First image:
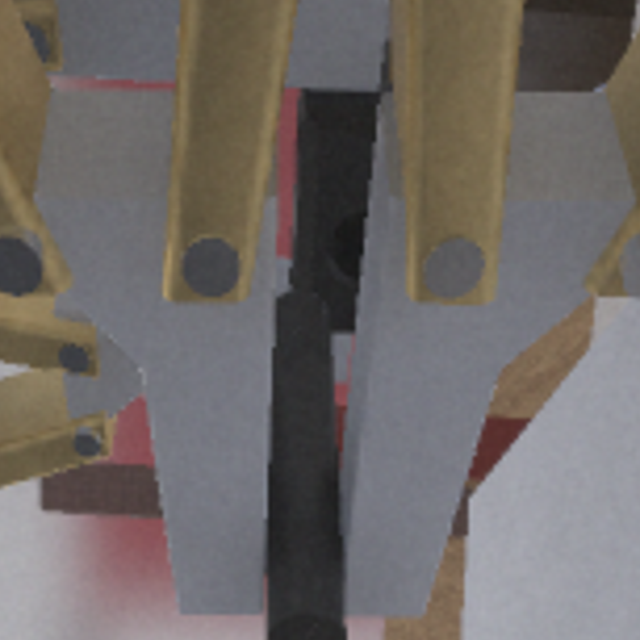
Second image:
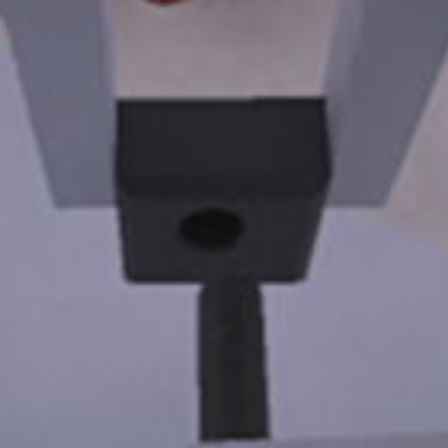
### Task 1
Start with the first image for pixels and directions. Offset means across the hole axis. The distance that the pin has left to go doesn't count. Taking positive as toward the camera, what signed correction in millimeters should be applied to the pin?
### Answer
-2.7 mm

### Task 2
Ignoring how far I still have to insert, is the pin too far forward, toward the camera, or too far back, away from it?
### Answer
It's too far forward.

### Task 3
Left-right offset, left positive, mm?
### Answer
9.0 mm

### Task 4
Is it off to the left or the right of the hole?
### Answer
left

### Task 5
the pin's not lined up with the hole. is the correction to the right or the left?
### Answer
to the right
